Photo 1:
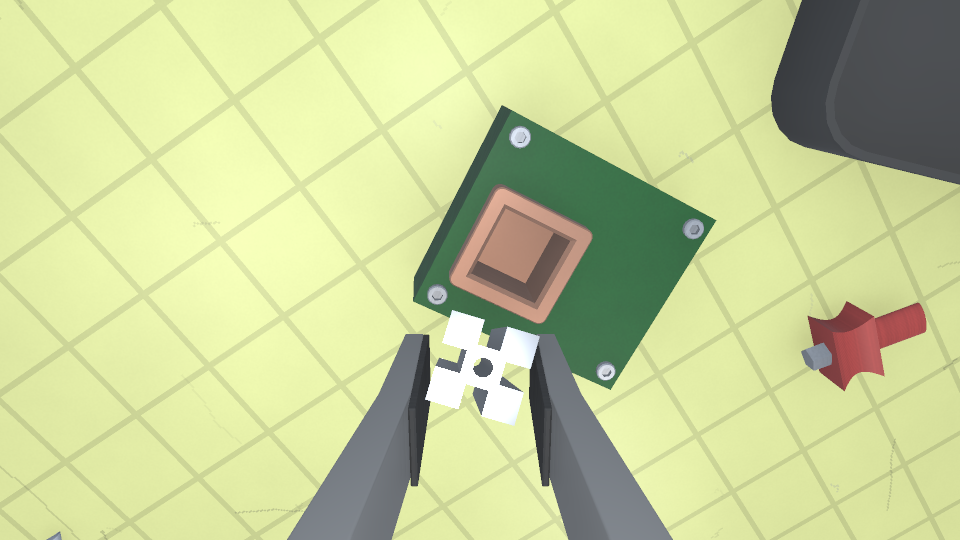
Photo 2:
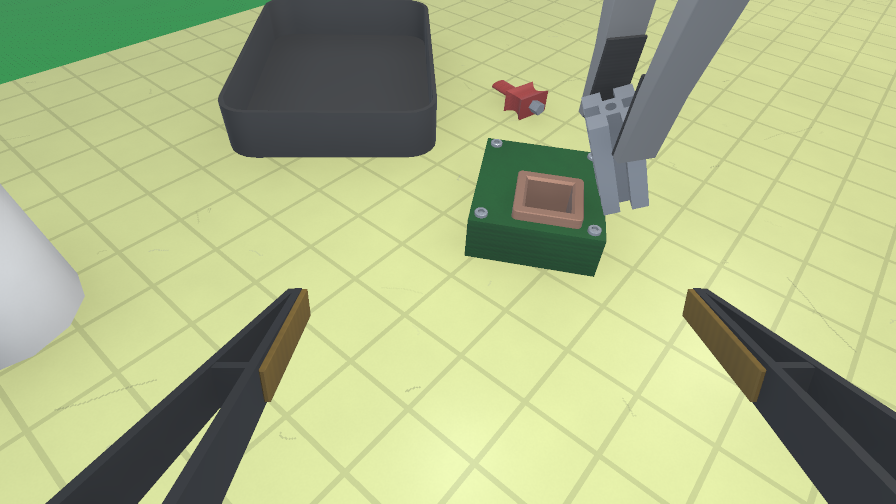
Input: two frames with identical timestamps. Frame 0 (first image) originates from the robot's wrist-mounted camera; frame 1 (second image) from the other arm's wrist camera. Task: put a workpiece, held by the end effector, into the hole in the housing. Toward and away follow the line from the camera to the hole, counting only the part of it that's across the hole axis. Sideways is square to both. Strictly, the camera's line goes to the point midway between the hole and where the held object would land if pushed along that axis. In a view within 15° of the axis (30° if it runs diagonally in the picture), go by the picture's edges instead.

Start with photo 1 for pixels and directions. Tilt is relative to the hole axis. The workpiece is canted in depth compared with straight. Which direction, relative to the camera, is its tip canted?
Away from the camera

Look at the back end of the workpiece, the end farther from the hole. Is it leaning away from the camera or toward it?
Toward it

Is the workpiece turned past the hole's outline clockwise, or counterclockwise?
counterclockwise

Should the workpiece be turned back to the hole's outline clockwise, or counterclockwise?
clockwise

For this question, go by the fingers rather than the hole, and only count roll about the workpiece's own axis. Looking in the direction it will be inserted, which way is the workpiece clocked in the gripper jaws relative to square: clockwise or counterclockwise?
Clockwise

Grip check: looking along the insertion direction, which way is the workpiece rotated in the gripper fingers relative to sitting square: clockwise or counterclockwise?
Clockwise

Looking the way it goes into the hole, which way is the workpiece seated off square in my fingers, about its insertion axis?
Clockwise

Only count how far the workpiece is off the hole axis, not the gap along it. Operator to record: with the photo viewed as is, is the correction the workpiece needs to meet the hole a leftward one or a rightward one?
Rightward

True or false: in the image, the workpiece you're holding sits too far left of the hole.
True

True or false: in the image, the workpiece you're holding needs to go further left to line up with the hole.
False

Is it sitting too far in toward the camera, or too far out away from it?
Too far out away from it
